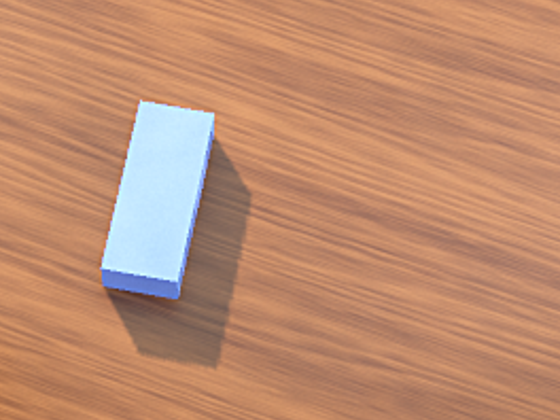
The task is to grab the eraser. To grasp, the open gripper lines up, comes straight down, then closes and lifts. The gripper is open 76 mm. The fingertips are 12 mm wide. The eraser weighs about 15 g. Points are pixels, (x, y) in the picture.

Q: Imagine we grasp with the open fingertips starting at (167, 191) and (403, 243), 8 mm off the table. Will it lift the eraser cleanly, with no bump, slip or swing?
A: No
